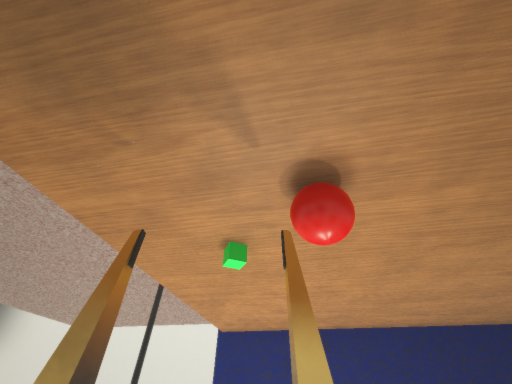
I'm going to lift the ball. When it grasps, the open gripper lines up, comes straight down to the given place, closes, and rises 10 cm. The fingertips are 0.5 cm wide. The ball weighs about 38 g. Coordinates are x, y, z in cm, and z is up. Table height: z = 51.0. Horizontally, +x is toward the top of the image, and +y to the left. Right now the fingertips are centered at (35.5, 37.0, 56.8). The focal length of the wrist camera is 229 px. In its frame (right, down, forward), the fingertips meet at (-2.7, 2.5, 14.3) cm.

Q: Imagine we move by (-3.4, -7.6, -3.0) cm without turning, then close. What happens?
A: It's held firmly, and lifts cleanly.
